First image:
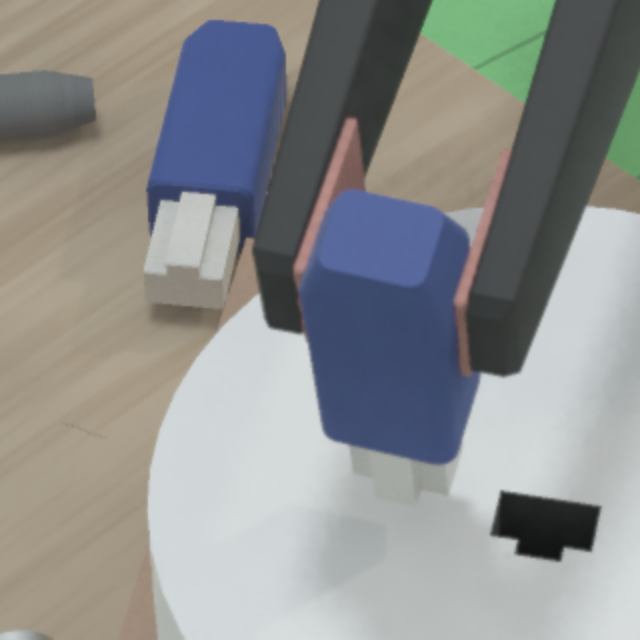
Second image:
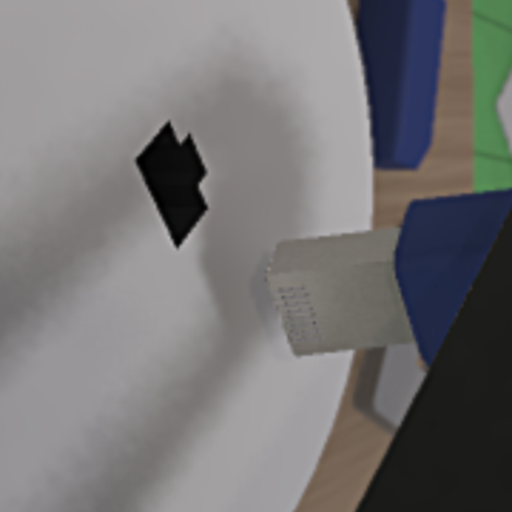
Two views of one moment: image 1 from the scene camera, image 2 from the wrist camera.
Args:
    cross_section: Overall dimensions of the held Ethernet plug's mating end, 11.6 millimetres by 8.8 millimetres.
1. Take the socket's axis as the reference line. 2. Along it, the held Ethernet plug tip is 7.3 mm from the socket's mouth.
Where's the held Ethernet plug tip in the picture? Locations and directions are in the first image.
(408, 461)
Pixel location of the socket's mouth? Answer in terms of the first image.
(545, 520)
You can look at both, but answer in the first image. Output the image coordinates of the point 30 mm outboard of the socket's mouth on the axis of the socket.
(554, 350)
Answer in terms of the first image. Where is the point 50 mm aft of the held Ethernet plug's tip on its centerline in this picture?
(382, 252)
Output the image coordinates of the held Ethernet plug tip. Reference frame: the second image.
(285, 299)
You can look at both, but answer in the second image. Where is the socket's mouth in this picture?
(172, 185)
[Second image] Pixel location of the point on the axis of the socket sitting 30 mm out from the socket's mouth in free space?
(432, 194)
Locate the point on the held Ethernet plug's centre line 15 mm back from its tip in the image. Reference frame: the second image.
(416, 283)
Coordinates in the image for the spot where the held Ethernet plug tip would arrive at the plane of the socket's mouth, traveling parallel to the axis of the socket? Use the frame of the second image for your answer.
(226, 296)
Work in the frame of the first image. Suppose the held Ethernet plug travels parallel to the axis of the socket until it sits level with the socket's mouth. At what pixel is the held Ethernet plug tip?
(408, 501)
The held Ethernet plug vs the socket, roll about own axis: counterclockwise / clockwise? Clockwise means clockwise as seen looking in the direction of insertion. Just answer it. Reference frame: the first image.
Clockwise
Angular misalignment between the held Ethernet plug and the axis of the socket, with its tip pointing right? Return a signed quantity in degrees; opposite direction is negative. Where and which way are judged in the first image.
+3
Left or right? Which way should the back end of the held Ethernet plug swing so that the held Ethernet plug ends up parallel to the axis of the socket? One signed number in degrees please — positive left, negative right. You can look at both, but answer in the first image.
-3
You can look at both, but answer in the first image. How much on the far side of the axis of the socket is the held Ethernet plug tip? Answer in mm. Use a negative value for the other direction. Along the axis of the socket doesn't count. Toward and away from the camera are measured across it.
+2.3
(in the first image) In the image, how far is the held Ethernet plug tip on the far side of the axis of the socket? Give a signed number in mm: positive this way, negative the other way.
+2.3
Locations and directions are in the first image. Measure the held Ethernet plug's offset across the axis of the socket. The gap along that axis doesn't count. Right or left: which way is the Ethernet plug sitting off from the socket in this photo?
left
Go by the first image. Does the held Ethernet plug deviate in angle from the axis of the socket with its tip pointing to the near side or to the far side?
Far side
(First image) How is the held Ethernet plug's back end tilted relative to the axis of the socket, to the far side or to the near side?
Near side
